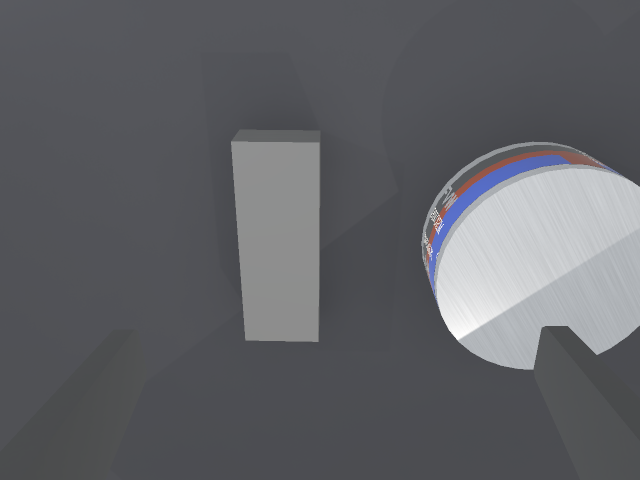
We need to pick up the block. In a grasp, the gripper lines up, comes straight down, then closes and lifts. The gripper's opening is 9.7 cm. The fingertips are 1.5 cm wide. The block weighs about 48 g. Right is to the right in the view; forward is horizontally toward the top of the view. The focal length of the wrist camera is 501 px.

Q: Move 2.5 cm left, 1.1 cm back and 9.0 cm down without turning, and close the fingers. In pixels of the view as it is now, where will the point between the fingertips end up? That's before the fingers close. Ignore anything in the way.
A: [275, 234]

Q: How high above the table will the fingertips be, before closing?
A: 0.9 cm

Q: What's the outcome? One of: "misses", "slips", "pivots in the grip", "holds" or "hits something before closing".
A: holds

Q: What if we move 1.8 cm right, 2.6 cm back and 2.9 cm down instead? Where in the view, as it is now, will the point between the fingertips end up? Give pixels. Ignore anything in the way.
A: [392, 359]

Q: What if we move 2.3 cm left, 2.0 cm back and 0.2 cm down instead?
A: [249, 404]

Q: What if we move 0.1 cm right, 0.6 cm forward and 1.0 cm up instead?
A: [344, 356]
